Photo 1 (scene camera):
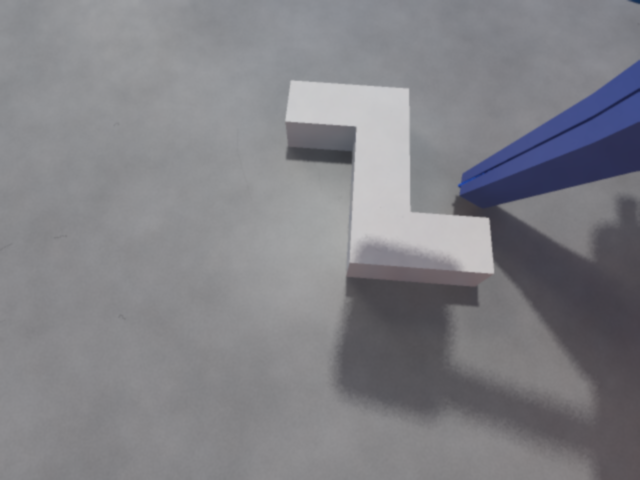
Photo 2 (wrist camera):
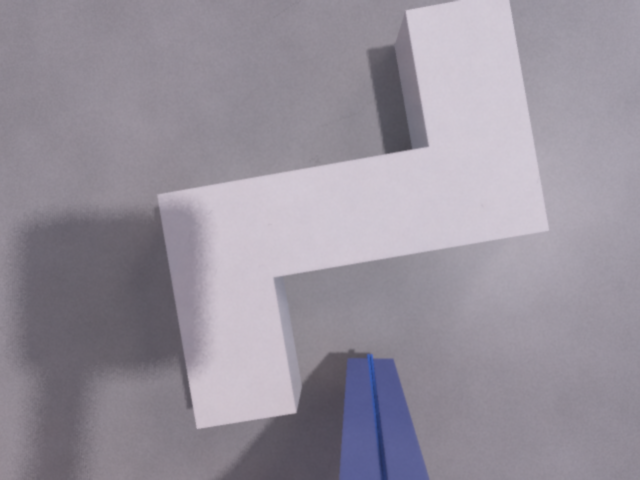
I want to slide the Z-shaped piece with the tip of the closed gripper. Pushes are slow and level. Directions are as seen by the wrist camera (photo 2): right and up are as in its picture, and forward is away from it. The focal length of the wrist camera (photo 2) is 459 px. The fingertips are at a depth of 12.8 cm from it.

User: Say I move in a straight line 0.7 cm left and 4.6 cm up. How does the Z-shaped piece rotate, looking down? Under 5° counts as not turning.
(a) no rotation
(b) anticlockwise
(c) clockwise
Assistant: a

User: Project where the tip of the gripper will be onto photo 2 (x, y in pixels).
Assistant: [342, 208]
